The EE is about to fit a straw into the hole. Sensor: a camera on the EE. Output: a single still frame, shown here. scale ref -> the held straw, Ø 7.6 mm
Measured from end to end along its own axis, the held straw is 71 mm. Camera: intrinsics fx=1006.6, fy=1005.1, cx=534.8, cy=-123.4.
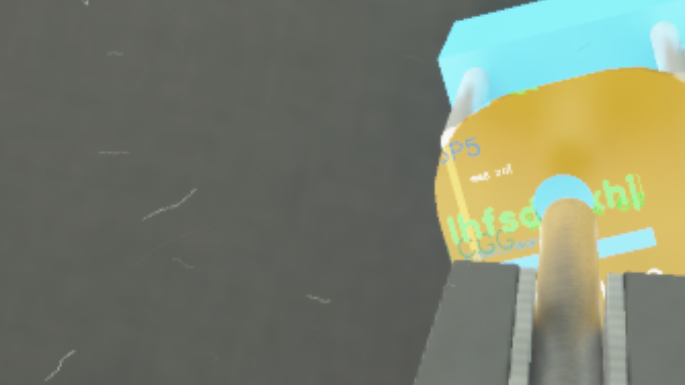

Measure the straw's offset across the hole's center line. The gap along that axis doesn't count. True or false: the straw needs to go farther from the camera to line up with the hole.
True

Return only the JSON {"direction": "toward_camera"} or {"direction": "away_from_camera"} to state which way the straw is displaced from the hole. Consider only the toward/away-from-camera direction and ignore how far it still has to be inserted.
{"direction": "toward_camera"}

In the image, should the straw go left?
Yes
